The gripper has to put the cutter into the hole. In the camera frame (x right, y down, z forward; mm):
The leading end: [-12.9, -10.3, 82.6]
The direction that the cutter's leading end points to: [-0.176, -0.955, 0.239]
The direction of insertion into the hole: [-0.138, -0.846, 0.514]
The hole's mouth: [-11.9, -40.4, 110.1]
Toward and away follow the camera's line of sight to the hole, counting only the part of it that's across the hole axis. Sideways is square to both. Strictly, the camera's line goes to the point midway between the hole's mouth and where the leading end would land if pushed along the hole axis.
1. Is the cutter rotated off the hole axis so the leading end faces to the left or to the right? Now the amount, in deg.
Left, 3°

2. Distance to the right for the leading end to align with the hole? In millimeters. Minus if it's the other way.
+6.7

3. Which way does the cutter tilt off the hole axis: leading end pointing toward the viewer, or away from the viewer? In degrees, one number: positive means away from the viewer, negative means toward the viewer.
-17

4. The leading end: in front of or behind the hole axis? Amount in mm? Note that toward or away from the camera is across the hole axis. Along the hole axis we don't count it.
In front, 7.7 mm
